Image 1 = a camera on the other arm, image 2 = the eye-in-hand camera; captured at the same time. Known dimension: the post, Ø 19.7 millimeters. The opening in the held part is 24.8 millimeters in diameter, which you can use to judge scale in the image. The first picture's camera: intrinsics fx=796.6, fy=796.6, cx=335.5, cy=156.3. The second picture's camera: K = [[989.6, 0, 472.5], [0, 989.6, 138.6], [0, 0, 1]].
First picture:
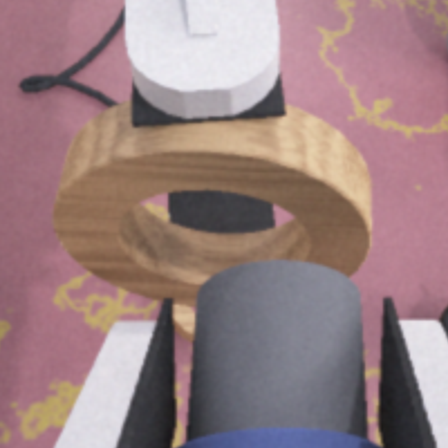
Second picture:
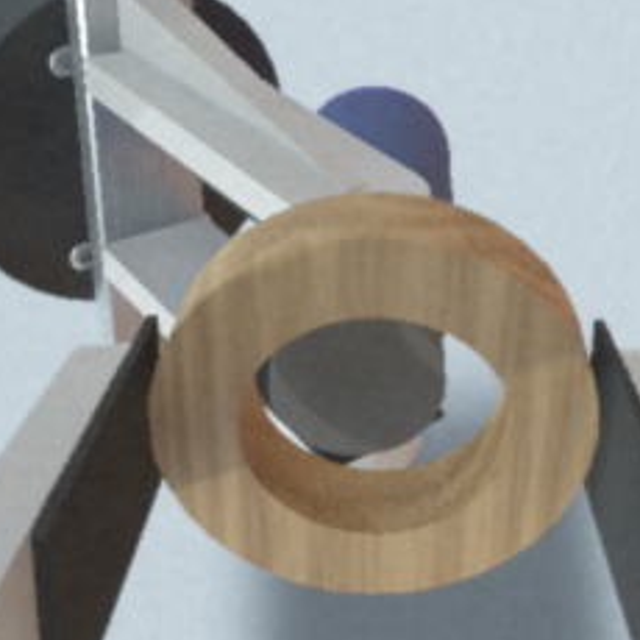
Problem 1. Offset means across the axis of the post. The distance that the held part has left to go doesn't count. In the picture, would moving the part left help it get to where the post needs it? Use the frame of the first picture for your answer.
No

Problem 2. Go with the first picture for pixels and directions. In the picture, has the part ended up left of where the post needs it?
Yes

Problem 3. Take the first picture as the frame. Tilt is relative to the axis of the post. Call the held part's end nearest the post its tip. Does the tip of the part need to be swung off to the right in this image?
Yes.

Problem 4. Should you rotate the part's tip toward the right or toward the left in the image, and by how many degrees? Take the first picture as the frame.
Toward the right, 2.0°

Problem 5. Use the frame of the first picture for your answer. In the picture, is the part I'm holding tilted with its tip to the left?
Yes

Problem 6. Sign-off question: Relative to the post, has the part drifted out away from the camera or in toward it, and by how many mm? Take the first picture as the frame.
Out away from the camera, 3.0 mm

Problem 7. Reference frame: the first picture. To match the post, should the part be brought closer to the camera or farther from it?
Closer

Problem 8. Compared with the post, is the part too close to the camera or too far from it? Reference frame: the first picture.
Too far
